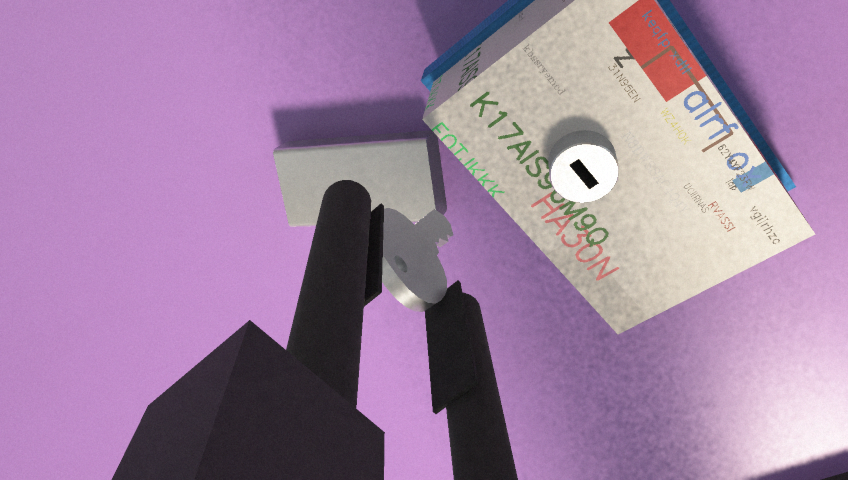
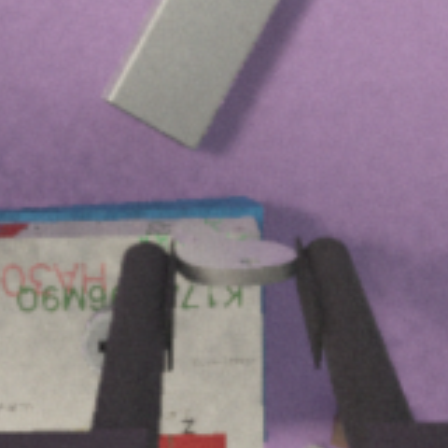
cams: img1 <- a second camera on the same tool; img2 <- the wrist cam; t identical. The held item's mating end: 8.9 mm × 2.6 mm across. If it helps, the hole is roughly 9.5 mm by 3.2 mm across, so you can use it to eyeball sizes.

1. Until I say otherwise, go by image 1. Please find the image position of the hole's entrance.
(584, 174)
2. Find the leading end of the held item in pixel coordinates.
(443, 222)
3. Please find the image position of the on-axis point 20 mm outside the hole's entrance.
(590, 213)
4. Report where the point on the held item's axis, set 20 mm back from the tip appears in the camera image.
(421, 243)
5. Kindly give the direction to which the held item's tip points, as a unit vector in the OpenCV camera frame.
[0.29, -0.26, 0.92]
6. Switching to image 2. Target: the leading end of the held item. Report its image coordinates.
(183, 229)
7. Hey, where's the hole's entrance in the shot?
(116, 346)
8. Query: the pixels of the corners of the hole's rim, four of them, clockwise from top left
(97, 340), (135, 339), (135, 351), (97, 352)
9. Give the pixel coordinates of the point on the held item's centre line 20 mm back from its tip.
(214, 248)
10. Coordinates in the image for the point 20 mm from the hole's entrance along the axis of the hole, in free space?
(108, 370)
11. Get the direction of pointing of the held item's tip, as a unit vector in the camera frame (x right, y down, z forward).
[-0.34, -0.18, 0.92]
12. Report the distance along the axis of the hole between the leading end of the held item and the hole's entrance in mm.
17 mm
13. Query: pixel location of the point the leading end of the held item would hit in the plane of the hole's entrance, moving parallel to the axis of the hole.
(185, 218)
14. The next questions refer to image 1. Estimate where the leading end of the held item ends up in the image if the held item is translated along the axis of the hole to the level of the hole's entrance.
(449, 191)
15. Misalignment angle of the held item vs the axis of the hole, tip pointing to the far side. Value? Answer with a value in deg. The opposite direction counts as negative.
18.1
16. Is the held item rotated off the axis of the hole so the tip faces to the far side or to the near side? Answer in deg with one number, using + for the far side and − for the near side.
18.1
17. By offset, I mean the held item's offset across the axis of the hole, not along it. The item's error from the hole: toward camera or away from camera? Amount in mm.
Away from camera, 5 mm.
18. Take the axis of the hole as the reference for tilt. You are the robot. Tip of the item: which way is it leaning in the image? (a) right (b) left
a
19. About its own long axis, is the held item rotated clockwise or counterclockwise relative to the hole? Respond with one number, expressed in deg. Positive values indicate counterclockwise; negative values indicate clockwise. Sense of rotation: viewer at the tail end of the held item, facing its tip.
0.0
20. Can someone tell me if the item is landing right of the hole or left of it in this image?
It's landing left of it.
